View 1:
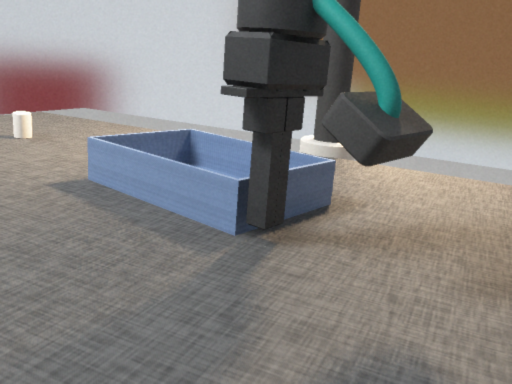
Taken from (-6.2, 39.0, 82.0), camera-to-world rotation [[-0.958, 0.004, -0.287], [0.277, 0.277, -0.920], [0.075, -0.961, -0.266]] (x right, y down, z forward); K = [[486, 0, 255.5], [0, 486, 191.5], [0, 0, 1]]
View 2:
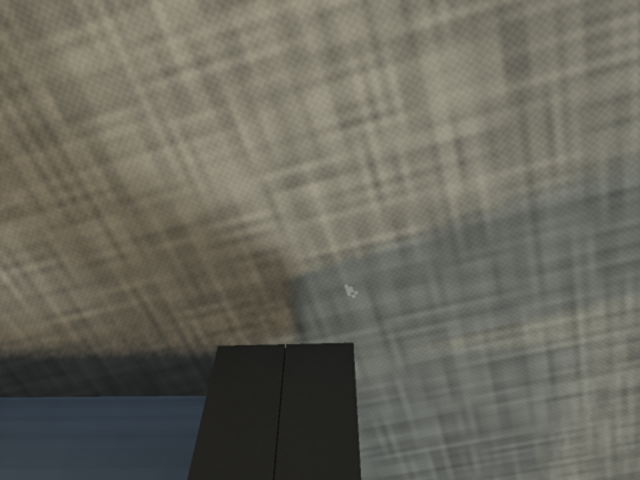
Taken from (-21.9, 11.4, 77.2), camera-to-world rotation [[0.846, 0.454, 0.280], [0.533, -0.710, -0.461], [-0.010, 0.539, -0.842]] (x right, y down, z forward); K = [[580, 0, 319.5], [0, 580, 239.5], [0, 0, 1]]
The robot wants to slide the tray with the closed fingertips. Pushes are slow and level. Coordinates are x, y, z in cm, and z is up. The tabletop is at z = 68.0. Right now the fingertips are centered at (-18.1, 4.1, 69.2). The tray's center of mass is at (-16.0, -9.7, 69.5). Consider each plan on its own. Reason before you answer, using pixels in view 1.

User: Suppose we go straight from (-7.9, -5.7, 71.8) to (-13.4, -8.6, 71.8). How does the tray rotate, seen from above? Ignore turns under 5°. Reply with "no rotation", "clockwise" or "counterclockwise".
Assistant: Center of mass: (207, 178)
Path: (129, 164) to (185, 158)
Looking along the push, its line passes 0.2 cm left of the center of mass.
That leaves almost no lever to turn it.
Answer: no rotation

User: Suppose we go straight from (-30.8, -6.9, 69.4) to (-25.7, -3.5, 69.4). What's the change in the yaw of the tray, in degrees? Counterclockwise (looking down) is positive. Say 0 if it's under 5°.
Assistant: Center of mass: (207, 178)
Path: (347, 185) to (315, 194)
Looking along the push, its line passes 10.5 cm left of the center of mass.
Pushing on the left turns it clockwise.
Answer: -13

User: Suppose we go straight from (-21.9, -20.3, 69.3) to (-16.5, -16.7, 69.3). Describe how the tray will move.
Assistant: Center of mass: (207, 178)
Path: (237, 158) to (200, 164)
Looking along the push, its line passes 5.5 cm right of the center of mass.
Pushing on the right turns it counterclockwise.
Answer: It slides, and turns counterclockwise by about 15° (seen from above).

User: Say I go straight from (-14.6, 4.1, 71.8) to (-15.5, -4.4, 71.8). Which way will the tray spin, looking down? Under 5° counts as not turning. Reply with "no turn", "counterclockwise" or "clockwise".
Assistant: Center of mass: (207, 178)
Path: (224, 193) to (214, 167)
Looking along the push, its line passes 0.1 cm right of the center of mass.
The fingertip meets that side 50° from head-on, so it slides along it, and the force ends up right of the center of mass.
That turns it counterclockwise.
Answer: counterclockwise
